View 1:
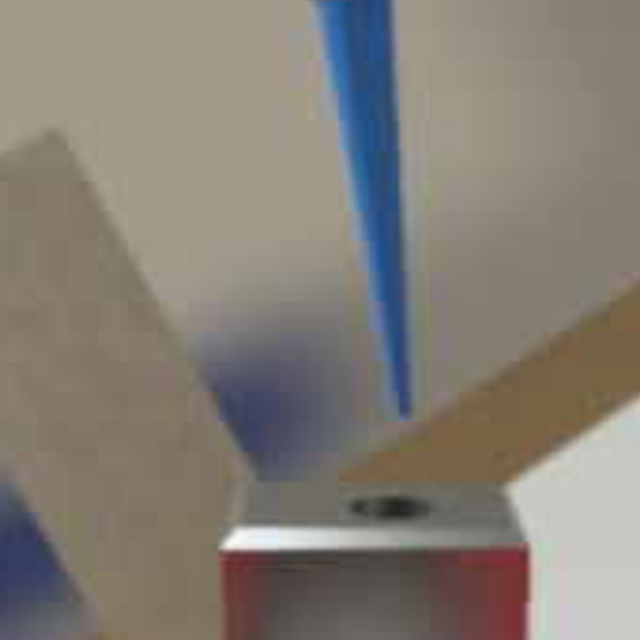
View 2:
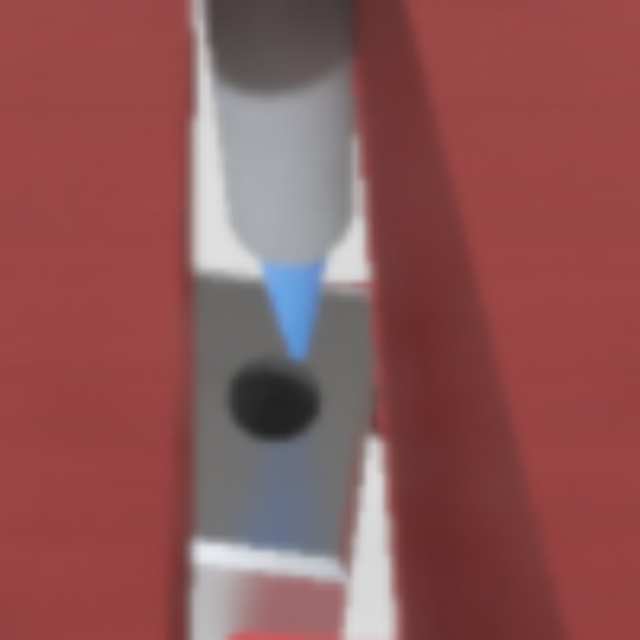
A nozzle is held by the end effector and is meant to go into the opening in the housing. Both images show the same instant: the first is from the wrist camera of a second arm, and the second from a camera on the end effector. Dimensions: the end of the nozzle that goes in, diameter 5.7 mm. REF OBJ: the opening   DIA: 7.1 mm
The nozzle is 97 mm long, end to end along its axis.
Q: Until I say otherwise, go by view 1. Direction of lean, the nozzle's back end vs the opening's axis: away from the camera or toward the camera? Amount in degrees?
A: 1° away
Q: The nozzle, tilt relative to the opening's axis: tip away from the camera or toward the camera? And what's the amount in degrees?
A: 1° toward
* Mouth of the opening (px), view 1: [392, 507]
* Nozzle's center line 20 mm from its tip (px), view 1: [374, 162]
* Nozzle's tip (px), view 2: [298, 352]
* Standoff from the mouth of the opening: 8 mm
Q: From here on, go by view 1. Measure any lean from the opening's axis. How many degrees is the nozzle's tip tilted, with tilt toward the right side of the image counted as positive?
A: 7°
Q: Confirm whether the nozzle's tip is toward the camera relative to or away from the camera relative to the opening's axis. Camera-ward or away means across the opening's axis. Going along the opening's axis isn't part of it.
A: Toward
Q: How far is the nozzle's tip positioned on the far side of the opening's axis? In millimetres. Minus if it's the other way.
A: -1
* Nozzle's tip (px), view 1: [404, 417]
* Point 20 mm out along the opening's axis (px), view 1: [394, 259]
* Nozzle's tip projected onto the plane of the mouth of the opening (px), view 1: [403, 512]
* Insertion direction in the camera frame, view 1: [0.00, 0.96, 0.29]
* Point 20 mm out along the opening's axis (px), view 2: [279, 293]
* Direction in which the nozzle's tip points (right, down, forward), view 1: [0.12, 0.96, 0.27]
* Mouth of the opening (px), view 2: [274, 398]
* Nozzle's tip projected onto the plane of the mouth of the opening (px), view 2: [296, 390]
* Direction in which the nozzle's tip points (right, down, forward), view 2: [0.03, 0.51, 0.86]
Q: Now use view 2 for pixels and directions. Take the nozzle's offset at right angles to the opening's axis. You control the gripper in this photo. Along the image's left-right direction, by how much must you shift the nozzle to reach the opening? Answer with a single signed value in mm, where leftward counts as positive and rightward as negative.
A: +2 mm
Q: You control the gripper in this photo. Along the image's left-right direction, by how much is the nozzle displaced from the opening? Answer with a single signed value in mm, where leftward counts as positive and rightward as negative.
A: -2 mm
